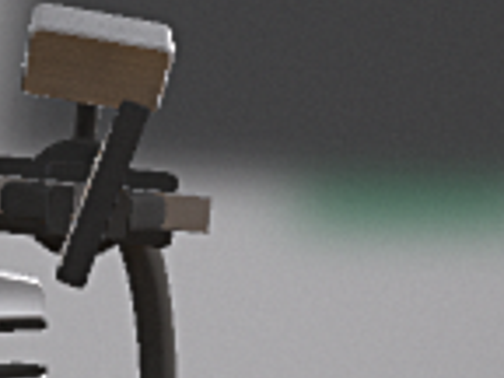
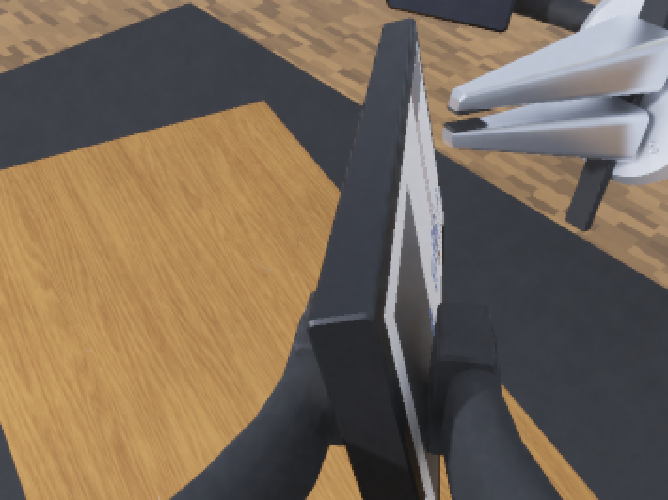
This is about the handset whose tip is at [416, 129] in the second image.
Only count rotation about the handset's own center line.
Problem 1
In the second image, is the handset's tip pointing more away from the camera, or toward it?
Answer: away

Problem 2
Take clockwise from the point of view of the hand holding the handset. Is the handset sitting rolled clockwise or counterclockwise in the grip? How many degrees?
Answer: counterclockwise, 15 deg

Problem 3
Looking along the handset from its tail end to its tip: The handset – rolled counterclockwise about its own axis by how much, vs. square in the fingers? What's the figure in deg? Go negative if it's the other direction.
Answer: 15
